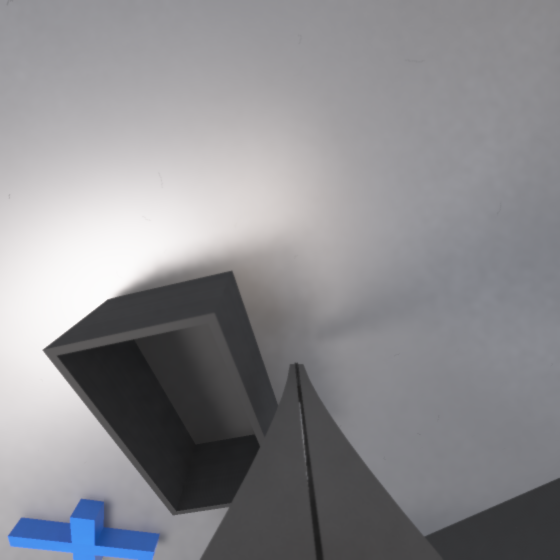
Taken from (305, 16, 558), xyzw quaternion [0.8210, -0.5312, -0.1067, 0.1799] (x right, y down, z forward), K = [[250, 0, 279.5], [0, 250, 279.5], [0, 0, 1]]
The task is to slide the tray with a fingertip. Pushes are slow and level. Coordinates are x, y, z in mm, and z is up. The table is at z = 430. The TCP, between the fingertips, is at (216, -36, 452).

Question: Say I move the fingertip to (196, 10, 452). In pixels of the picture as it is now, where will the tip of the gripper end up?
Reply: (205, 370)

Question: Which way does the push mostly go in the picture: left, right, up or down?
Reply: left

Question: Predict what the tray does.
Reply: It slides, and turns counterclockwise by about 20° (seen from above).

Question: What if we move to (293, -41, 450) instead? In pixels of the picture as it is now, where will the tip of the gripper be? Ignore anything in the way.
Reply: (379, 250)

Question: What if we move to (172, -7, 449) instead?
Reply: (221, 401)

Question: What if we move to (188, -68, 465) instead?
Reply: (326, 438)
